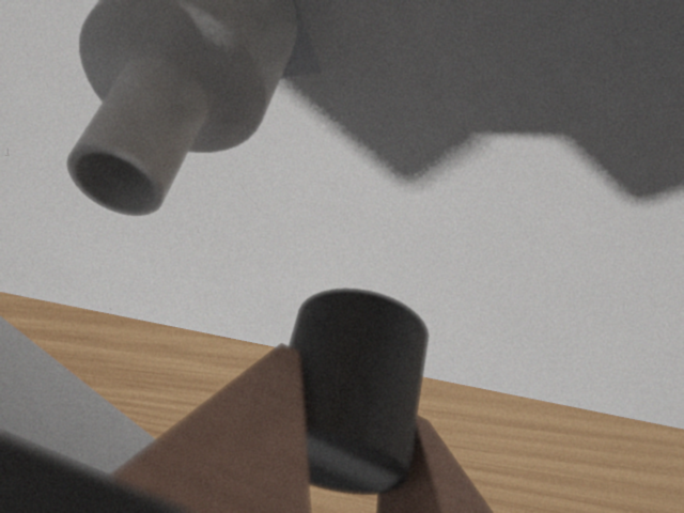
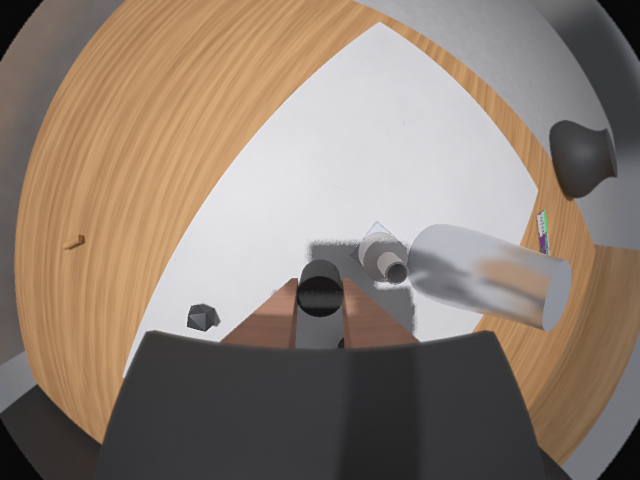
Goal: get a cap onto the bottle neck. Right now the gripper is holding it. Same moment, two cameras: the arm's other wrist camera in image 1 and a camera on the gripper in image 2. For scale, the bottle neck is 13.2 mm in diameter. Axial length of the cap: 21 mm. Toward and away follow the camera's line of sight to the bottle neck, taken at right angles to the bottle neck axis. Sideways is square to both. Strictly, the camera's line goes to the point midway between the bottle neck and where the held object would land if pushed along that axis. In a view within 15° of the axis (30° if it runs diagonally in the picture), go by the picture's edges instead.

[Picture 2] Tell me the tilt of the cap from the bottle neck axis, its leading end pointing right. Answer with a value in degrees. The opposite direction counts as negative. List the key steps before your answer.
Leading end at (320, 277)
20 mm back along its center line: (319, 296)
If it were straight, that would be at (320, 296)
The difference has a component of 0.8 px left
At about 2.34 px/mm, that's 0.8 / 2.34 = 0.3 mm
Its back end leans asin(0.3 / 20) = 1° that way, so its leading end points right
Final answer: 1

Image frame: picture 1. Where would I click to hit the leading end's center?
(362, 326)

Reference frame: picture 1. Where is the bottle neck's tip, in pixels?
(114, 182)

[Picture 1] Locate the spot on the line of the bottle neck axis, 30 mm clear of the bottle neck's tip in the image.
(1, 383)

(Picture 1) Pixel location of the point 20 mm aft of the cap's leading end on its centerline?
(335, 454)

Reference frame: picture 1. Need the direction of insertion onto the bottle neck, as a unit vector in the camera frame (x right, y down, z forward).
[0.21, -0.77, 0.60]

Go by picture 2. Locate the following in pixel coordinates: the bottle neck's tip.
(397, 273)

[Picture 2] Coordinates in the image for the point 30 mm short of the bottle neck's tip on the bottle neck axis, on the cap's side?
(419, 299)

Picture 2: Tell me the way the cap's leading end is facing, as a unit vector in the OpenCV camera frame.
[0.02, -0.23, 0.97]

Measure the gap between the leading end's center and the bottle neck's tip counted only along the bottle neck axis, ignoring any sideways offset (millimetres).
1.3 mm

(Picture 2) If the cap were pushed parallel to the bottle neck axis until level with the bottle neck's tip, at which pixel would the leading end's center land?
(320, 276)

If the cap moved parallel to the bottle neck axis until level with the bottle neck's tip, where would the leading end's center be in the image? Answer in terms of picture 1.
(364, 319)

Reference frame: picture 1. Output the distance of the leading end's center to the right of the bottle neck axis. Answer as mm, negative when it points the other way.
38.9

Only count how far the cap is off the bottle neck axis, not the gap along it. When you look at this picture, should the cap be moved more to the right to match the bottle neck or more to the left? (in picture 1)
left

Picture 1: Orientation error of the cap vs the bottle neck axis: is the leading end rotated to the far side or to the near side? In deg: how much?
0°
